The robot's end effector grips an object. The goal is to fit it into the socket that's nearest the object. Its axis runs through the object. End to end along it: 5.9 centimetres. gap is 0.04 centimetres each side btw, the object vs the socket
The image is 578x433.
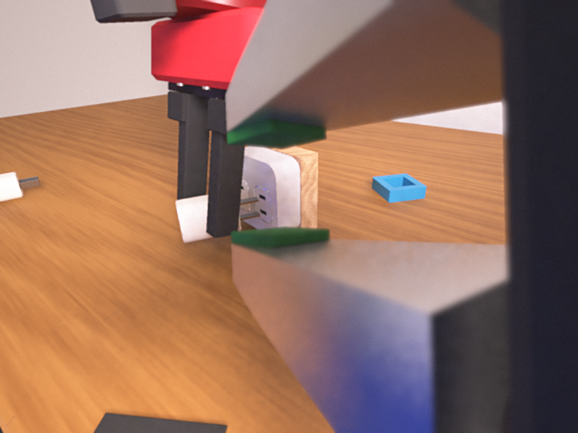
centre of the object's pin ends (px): (258, 206)
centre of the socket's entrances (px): (262, 204)
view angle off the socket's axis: 58°
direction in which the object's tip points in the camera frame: [0.94, -0.19, 0.30]
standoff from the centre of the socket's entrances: 2.2 mm
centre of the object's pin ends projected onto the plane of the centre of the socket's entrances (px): (260, 205)

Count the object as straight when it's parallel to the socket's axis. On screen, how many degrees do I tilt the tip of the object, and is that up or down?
9°, up

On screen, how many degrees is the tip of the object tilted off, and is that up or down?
9°, down

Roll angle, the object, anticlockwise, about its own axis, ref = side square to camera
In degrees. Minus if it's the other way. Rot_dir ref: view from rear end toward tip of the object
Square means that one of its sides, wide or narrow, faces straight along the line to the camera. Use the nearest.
-26

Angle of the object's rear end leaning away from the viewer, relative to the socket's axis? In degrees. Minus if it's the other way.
19

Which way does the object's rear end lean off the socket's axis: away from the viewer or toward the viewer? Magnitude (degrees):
away, 19°
